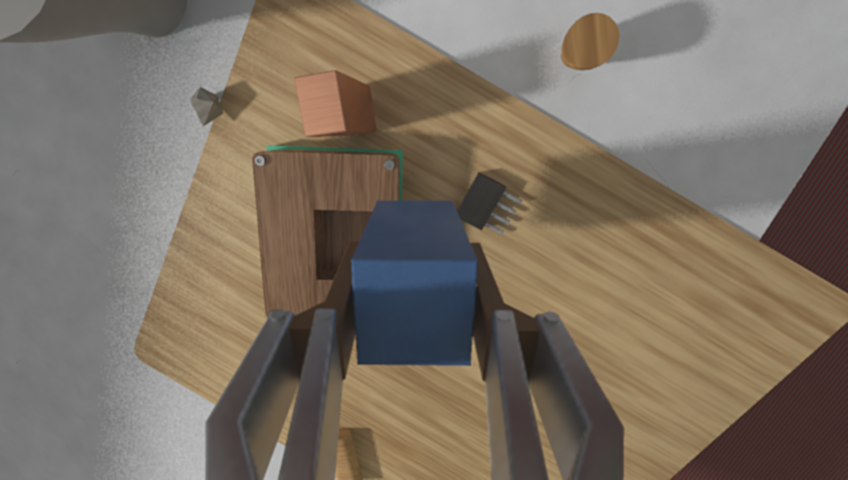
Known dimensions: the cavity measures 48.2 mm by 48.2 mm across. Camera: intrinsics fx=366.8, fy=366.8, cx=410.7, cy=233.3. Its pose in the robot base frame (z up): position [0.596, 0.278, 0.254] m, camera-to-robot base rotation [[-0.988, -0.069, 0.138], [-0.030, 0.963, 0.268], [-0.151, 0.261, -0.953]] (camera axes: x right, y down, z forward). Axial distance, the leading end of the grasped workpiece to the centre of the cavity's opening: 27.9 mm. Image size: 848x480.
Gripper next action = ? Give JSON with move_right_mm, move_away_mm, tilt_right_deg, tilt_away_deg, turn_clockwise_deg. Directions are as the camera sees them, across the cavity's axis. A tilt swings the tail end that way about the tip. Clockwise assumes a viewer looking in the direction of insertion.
{"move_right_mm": -34.6, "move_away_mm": 27.3, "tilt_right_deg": -1, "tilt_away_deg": -3, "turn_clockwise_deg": 2}
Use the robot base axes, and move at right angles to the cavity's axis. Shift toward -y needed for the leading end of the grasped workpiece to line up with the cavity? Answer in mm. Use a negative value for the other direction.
-17
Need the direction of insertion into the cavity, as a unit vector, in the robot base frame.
[0.14, 0.00, -0.99]
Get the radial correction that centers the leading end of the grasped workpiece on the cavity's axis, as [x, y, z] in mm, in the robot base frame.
[40.4, 16.7, 5.8]
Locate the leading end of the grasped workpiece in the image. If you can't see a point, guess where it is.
(414, 235)
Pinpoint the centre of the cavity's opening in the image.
(351, 246)
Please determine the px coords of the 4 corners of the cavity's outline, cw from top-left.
(313, 209), (388, 211), (387, 282), (316, 279)
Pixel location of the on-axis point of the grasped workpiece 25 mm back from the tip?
(414, 251)
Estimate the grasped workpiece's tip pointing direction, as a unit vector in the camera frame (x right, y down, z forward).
[0.01, -0.31, 0.95]
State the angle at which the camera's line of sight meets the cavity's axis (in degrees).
20°
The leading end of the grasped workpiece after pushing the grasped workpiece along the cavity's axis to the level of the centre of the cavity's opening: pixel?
(414, 223)
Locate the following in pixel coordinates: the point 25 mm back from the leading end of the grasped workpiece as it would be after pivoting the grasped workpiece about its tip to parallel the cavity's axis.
(414, 249)
